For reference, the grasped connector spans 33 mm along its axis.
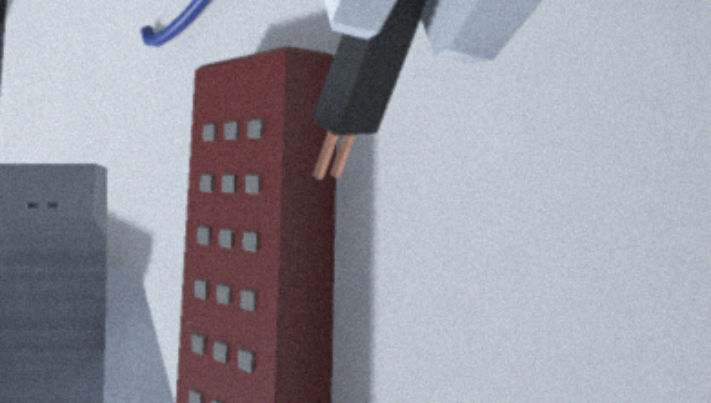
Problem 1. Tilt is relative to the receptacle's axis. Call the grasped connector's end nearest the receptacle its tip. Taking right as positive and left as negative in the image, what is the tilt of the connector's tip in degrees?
-14°
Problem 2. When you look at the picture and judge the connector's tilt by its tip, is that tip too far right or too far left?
The tip is too far left.
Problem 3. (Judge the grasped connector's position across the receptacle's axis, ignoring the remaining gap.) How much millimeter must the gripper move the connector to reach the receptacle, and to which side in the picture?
31.8 mm to the left
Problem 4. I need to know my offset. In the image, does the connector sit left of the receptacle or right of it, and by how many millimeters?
Right of it, 31.8 mm
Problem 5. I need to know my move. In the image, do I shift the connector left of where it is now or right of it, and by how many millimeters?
Left of it, 31.8 mm
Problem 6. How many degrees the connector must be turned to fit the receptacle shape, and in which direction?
29° clockwise
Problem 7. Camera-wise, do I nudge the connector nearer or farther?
farther
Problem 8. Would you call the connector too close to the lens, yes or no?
Yes
